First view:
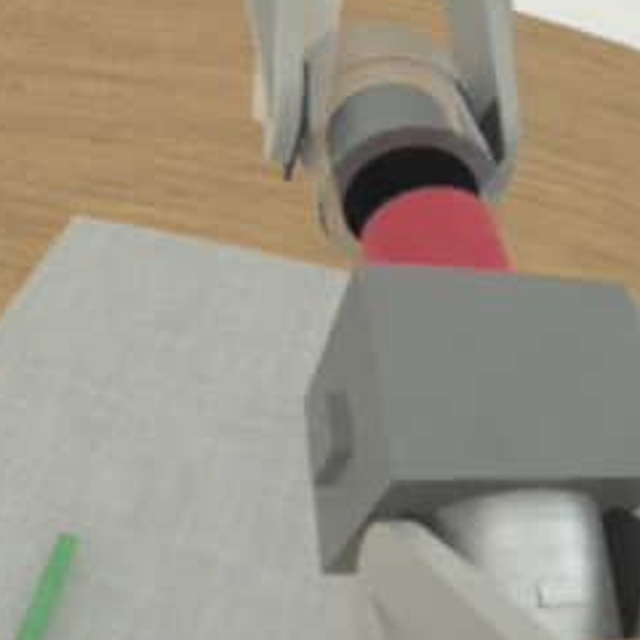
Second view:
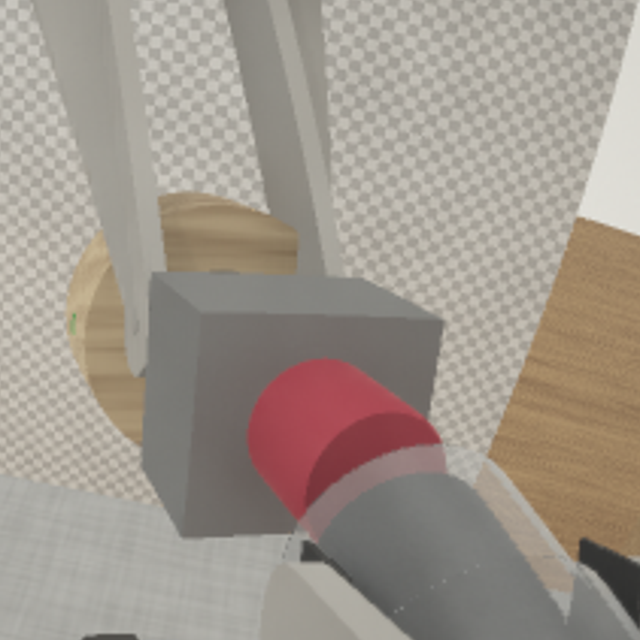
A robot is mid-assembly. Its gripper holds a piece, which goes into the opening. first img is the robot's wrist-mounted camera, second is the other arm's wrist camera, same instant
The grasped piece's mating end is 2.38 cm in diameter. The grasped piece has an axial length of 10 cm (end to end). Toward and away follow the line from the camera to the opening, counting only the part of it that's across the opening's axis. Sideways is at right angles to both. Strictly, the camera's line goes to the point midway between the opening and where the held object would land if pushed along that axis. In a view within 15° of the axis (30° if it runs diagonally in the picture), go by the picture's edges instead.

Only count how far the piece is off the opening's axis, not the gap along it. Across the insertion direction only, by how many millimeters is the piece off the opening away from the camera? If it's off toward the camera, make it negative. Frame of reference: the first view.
-2.5 mm

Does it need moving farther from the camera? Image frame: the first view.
Yes.

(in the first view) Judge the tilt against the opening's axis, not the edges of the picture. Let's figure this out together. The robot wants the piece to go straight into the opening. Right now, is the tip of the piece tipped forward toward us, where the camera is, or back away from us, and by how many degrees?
Forward toward us, 10 degrees.

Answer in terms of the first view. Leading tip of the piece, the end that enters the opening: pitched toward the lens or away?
Toward the lens
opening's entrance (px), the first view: (411, 204)
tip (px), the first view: (427, 232)
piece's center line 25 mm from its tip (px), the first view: (459, 357)
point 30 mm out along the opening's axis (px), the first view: (447, 321)
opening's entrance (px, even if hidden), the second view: (402, 554)
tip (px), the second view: (378, 487)
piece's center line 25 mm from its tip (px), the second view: (310, 423)
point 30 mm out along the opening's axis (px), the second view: (330, 435)
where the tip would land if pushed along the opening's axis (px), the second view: (409, 537)
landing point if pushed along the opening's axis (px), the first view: (413, 192)
